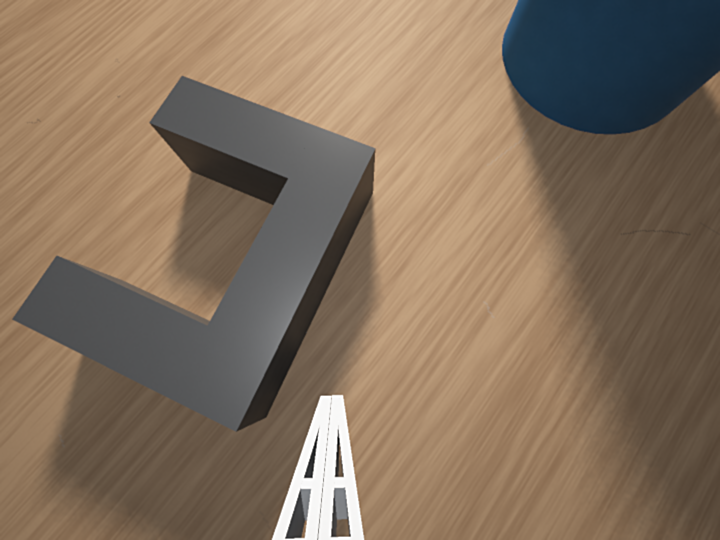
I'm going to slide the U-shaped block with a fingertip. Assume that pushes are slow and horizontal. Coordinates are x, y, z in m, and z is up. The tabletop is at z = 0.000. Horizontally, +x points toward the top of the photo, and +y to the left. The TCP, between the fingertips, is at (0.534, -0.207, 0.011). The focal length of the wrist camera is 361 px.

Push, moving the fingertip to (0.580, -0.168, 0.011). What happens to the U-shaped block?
It slides, and turns clockwise by about 15° (seen from above).

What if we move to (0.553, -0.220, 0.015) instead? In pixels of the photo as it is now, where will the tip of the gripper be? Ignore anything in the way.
(373, 339)

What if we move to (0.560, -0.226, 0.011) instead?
(392, 318)

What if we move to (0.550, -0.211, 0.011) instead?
(345, 350)

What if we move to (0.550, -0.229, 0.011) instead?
(402, 351)

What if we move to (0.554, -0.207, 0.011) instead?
(333, 338)
